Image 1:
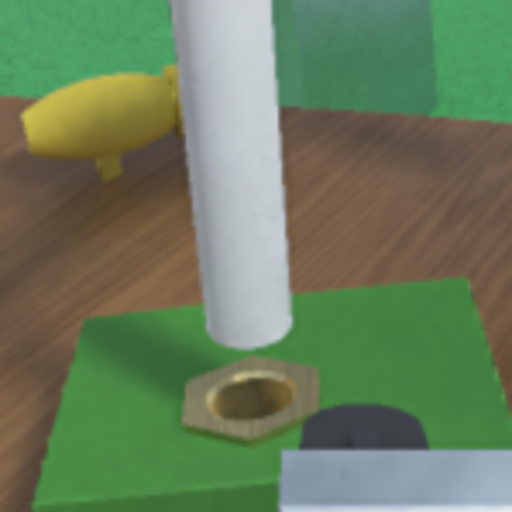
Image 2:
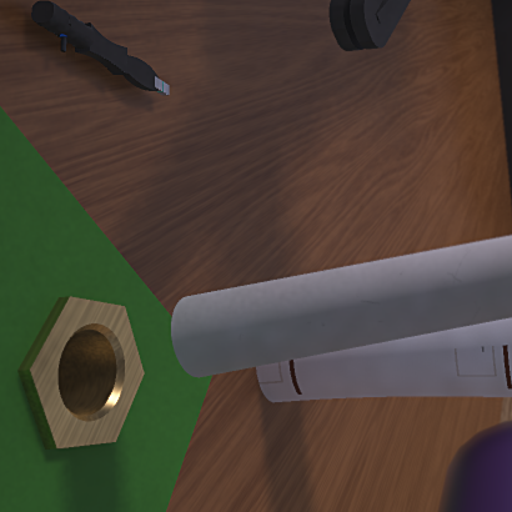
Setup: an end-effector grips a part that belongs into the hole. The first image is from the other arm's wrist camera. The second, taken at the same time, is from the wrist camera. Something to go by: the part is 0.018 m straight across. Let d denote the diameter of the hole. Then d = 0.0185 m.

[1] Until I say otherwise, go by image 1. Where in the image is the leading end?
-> [249, 323]
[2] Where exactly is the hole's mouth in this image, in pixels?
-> [251, 394]
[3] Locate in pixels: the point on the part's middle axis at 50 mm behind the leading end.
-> [229, 106]
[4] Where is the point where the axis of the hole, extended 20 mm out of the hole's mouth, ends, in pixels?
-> [239, 317]
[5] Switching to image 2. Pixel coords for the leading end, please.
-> [194, 336]
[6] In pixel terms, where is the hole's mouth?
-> [93, 371]
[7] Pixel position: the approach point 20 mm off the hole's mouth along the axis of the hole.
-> [185, 365]
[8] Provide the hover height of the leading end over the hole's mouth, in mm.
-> 21.2 mm
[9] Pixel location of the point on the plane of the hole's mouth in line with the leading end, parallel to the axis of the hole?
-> [98, 343]
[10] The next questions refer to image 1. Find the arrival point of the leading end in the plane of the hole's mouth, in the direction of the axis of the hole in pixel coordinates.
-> [261, 407]
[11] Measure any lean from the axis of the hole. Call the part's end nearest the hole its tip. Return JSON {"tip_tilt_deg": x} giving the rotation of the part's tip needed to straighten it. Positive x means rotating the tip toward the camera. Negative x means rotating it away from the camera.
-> {"tip_tilt_deg": 6}
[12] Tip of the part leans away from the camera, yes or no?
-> Yes
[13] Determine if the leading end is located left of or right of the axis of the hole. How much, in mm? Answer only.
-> Right, 1.8 mm
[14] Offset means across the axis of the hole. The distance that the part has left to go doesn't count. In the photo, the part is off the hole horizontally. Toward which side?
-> The right side
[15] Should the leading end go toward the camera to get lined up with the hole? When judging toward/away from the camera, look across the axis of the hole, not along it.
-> No
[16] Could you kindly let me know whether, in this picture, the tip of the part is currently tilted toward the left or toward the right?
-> The tip is tilted toward the left.
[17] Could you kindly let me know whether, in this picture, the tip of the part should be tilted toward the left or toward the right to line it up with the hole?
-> The tip should be tilted toward the right.
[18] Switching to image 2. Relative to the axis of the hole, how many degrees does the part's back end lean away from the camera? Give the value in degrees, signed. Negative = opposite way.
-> 1
